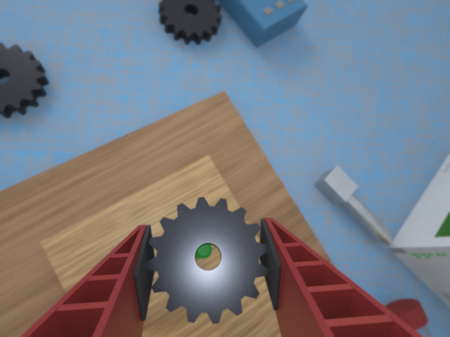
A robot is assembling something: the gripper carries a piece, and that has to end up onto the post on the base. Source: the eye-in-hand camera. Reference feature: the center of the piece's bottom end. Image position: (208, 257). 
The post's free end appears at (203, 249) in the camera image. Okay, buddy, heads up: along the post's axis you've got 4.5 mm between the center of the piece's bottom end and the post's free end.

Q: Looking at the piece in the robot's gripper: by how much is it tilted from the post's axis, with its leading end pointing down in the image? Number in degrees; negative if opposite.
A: 2

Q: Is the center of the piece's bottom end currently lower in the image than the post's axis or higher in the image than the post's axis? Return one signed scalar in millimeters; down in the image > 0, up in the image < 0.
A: 2.4

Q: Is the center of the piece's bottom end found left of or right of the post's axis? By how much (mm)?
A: 0.7 mm right

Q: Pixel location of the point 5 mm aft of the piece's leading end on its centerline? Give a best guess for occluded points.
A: (208, 256)

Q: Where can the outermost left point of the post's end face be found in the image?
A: (198, 249)

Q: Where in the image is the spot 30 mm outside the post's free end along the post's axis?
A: (222, 247)

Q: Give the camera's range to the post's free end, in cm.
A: 10.4 cm

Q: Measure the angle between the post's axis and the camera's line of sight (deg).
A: 9

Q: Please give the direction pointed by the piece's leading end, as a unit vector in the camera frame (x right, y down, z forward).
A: [-0.05, 0.31, 0.95]

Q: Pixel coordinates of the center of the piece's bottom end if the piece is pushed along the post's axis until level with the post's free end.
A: (206, 257)

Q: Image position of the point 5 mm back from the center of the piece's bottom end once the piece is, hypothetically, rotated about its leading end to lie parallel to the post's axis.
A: (210, 257)
